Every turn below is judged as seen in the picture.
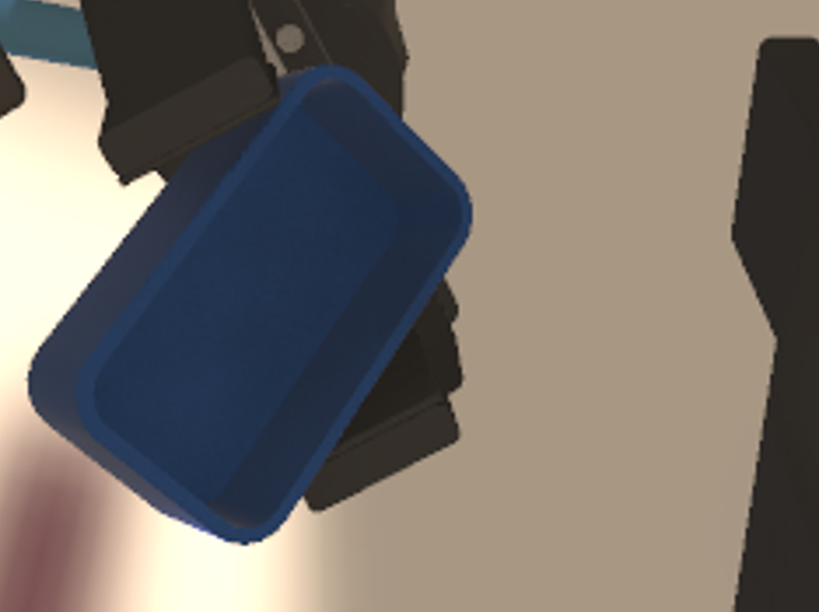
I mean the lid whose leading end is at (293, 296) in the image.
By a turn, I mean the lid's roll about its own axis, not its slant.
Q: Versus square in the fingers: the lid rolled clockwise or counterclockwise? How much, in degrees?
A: counterclockwise, 18 degrees
